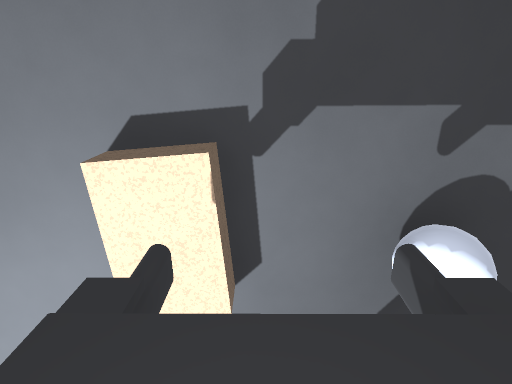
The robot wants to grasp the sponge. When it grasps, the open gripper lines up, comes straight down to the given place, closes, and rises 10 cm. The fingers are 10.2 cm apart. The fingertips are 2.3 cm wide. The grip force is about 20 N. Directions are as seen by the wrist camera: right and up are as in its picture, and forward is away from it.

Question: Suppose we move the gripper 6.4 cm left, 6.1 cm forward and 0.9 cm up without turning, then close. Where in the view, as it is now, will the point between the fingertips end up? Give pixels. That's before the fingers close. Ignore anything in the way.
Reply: [178, 229]

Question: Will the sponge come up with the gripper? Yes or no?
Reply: Yes
